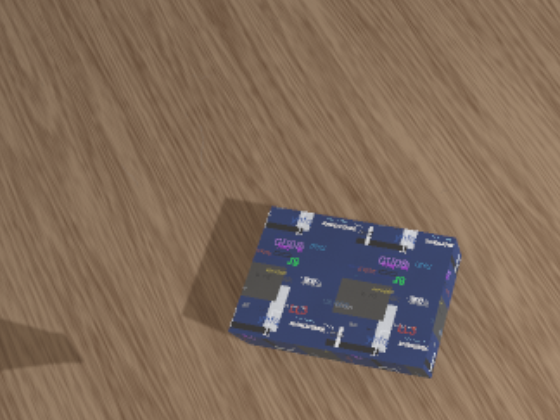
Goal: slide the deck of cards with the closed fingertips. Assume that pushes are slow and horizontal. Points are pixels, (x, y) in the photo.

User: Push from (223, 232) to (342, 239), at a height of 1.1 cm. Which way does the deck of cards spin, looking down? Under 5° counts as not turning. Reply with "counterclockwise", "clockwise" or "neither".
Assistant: clockwise
